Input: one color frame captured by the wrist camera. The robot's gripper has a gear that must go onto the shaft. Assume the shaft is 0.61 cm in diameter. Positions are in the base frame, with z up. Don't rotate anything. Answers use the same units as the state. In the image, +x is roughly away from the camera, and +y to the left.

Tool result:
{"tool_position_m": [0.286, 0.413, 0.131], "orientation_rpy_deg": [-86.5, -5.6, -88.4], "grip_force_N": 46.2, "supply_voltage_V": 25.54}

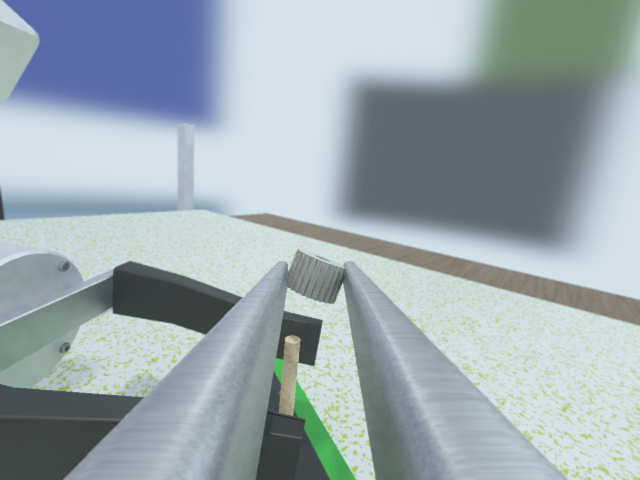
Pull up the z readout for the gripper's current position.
0.131
